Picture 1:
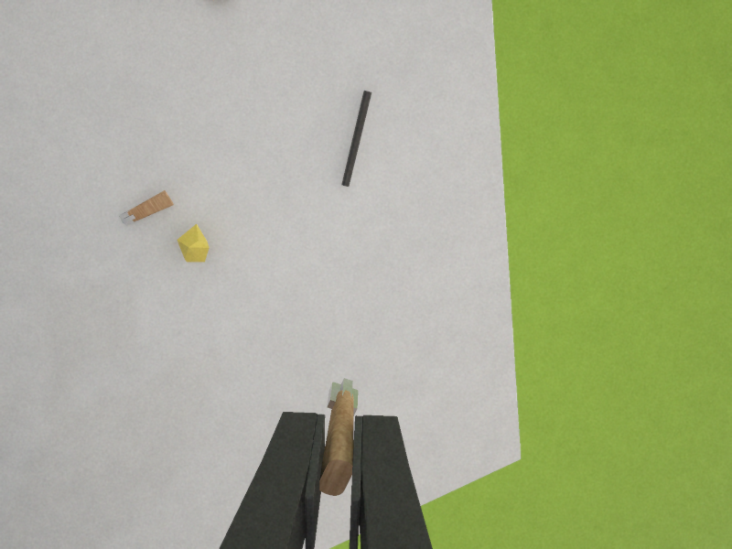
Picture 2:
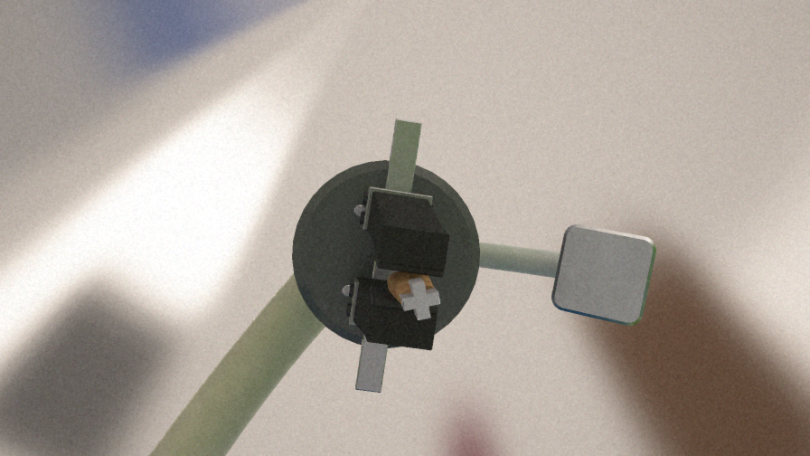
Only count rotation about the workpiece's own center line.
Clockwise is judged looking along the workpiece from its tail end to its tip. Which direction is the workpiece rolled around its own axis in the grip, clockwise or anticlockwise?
Clockwise
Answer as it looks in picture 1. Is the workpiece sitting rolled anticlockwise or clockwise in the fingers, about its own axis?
Clockwise
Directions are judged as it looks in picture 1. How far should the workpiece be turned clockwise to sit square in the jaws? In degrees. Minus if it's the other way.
-19
